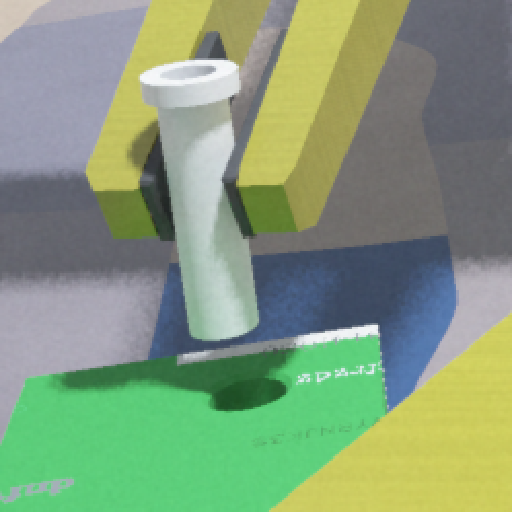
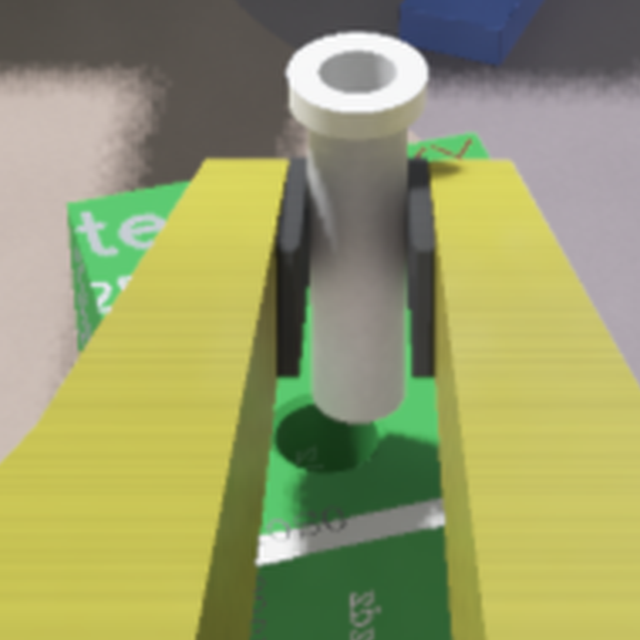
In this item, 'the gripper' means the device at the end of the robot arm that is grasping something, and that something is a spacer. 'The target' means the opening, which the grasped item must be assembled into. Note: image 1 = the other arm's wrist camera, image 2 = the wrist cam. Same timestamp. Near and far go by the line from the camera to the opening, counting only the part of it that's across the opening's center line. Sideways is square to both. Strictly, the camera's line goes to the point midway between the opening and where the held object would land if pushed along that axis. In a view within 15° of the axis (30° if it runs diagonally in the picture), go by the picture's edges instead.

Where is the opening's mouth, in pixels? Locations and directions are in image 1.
x=247, y=390
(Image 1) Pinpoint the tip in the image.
x=224, y=325
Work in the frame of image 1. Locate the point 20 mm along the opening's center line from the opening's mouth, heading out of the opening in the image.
x=219, y=189
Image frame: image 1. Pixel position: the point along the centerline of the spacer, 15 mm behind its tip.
x=203, y=175
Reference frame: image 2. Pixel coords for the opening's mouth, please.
x=326, y=431
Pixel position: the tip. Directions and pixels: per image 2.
x=359, y=391
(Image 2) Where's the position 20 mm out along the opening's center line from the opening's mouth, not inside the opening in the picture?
x=323, y=189
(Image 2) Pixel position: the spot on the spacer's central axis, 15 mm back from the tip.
x=358, y=205
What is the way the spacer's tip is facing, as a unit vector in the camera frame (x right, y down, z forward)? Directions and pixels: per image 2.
[0.00, 0.85, 0.53]
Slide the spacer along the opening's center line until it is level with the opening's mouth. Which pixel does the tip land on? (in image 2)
x=359, y=455
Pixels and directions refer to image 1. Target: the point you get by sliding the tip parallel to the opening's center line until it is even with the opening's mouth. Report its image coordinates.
x=232, y=379
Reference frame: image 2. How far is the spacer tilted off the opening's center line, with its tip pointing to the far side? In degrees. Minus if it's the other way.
0
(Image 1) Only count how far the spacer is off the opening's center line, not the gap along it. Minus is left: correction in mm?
1 mm
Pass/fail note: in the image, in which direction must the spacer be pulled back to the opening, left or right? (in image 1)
Right
